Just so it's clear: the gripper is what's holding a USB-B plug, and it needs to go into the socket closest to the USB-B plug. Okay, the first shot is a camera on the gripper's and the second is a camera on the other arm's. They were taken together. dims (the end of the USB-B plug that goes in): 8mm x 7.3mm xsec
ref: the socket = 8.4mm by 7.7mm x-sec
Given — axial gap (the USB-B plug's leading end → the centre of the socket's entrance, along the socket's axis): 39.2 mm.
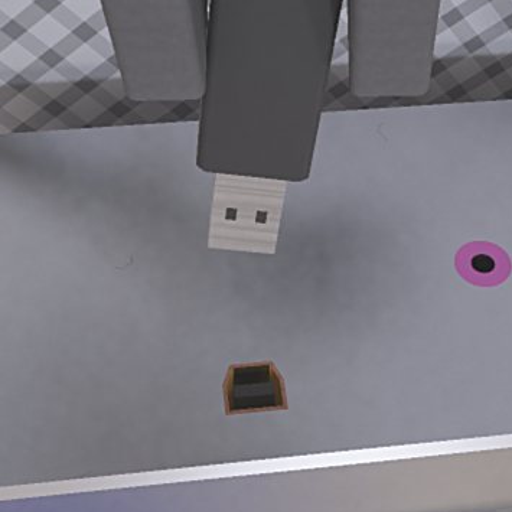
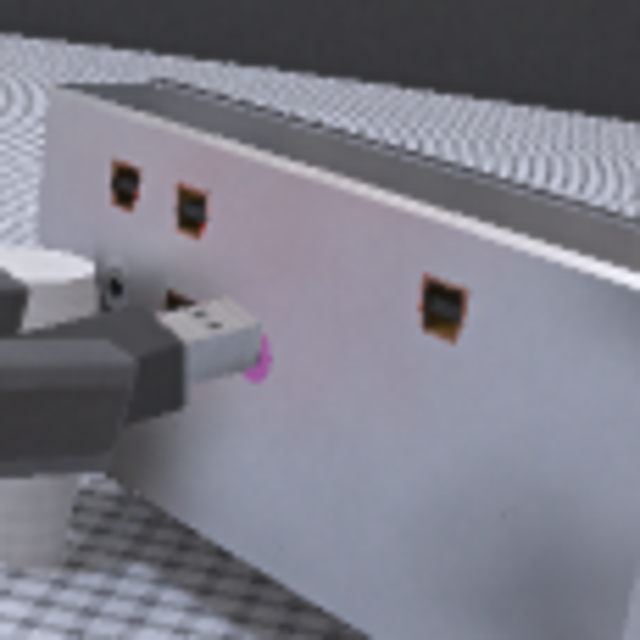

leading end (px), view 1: (241, 232)
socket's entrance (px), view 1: (253, 387)
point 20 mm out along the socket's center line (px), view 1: (253, 313)
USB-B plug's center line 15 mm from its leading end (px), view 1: (255, 129)
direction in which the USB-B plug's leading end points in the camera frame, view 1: [-0.16, 0.64, 0.75]
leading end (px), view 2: (245, 334)
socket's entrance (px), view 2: (442, 309)
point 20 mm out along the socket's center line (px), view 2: (343, 323)
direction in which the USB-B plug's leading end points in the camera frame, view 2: [0.81, -0.20, 0.54]
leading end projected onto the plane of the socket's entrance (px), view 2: (450, 305)
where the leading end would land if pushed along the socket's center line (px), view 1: (244, 394)

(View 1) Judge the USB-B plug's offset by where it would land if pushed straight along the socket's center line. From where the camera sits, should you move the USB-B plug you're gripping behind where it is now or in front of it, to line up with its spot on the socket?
Behind

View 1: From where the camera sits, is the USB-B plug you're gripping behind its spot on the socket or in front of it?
In front

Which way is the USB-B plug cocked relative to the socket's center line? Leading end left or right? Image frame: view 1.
left

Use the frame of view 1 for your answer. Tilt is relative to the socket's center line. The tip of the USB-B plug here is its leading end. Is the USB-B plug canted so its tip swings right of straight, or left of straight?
Left

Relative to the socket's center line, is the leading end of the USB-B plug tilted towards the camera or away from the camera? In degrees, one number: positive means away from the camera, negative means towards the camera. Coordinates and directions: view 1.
-10

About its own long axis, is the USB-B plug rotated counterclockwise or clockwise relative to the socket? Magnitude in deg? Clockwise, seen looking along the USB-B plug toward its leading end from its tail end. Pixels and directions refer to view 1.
7 deg clockwise

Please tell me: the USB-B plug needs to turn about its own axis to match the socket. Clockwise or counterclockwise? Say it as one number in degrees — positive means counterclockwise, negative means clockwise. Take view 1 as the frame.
7

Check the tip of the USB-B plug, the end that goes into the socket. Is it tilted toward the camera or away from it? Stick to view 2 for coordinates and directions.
Toward the camera

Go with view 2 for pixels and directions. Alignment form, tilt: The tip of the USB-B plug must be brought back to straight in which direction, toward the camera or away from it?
The tip must be brought back 11° away from the camera.
